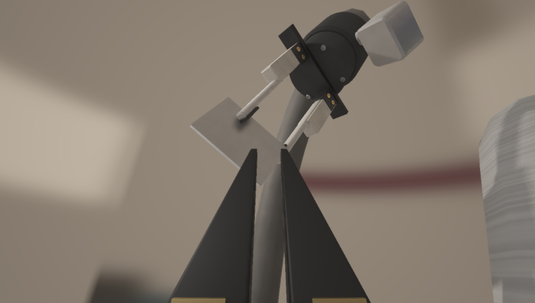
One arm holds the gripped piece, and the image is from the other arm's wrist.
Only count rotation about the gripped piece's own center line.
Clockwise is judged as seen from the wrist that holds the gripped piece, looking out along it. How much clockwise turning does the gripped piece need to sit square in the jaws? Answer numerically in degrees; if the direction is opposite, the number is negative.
-18

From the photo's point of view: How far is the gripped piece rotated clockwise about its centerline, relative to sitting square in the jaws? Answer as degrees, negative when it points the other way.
-18

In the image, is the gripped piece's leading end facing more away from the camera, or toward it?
Toward

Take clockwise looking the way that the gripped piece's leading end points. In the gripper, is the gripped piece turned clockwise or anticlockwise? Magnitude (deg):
Clockwise, 18°
